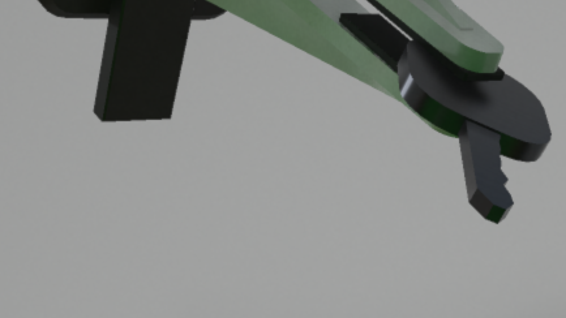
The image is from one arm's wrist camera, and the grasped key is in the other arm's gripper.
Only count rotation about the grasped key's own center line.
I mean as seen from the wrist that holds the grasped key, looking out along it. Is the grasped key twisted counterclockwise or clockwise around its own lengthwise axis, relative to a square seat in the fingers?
counterclockwise
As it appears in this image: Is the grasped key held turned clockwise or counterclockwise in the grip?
clockwise
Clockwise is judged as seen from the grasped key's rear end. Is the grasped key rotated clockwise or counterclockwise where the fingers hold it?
counterclockwise
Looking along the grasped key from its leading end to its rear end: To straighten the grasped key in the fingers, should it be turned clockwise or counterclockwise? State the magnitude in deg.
counterclockwise, 9°
